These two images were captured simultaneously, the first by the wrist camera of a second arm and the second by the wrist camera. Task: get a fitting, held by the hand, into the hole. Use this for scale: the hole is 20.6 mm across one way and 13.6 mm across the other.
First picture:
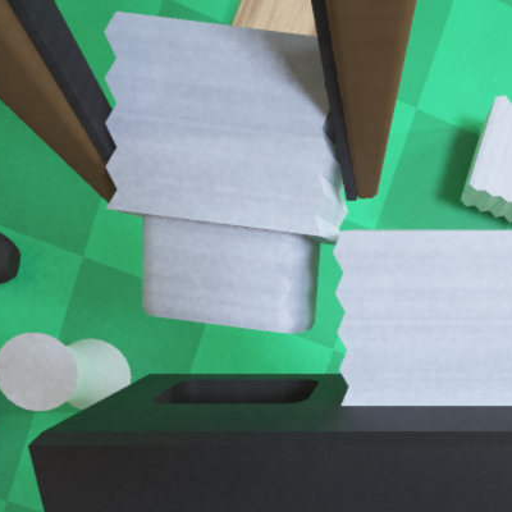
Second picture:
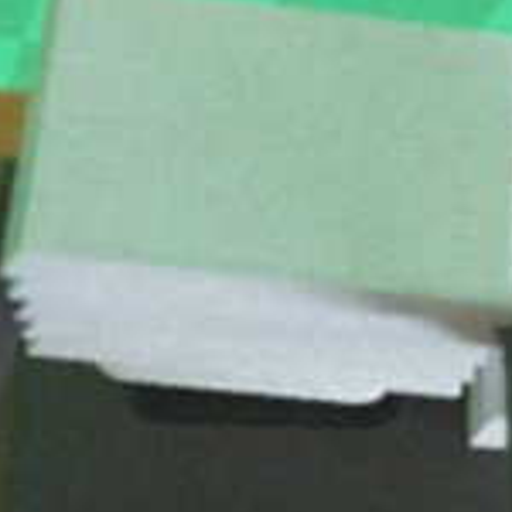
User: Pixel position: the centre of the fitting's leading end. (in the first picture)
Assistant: (232, 322)

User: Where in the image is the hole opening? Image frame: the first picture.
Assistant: (239, 390)

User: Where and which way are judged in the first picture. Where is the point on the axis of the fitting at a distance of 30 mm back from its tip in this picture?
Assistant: (242, 72)

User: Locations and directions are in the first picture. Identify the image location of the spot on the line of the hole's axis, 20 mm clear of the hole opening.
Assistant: (221, 236)

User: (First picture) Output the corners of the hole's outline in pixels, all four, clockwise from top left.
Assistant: (144, 403), (183, 379), (321, 379), (304, 403)

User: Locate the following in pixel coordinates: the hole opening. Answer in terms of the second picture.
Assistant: (263, 331)

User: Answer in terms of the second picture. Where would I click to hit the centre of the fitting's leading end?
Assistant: (251, 296)

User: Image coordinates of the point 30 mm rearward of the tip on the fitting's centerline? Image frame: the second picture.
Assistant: (281, 155)

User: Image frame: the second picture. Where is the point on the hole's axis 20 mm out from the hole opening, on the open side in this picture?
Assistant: (240, 291)

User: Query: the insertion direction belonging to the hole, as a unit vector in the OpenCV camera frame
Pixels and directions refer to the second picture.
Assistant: [-0.05, 0.24, 0.97]

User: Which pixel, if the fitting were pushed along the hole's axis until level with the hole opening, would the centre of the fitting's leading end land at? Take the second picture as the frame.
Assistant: (261, 314)

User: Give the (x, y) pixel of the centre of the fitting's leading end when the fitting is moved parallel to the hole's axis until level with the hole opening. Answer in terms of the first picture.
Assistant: (240, 388)

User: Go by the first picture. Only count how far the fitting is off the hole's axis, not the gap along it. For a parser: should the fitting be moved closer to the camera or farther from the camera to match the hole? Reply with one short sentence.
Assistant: It should be moved closer to the camera.

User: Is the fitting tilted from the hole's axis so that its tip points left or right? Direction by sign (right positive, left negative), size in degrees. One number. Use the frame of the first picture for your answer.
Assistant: -9

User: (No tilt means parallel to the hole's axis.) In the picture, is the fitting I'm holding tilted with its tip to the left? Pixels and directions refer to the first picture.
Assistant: Yes

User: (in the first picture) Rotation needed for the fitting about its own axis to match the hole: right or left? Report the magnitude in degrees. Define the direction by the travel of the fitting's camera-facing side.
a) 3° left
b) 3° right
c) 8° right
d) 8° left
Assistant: b

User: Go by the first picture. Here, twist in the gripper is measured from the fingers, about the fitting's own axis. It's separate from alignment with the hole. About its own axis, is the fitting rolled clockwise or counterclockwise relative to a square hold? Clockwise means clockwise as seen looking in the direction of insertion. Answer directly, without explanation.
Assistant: clockwise

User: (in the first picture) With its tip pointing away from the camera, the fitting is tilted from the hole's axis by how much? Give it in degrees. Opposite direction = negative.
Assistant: -4

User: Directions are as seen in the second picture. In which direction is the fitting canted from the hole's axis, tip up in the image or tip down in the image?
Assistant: down

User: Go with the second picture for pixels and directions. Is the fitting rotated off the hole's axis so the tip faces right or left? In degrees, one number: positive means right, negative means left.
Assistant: -7

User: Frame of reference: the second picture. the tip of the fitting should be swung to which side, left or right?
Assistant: right
